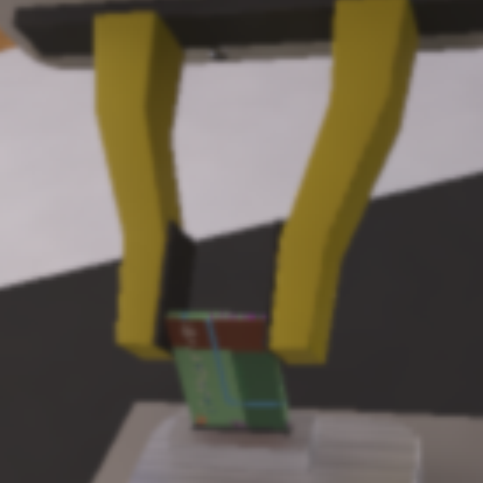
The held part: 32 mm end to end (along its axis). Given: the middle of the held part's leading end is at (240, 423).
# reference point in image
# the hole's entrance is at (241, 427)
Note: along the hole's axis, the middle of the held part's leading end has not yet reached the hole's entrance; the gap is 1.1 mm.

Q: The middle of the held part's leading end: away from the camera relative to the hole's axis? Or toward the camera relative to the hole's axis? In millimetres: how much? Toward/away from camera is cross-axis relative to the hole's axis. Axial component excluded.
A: 0 mm
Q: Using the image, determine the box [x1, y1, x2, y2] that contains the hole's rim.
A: [190, 420, 293, 435]
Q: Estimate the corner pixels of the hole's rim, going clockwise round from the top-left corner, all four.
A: (194, 420), (293, 425), (290, 435), (190, 429)
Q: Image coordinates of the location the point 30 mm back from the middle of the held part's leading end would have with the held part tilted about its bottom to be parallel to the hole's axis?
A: (218, 323)
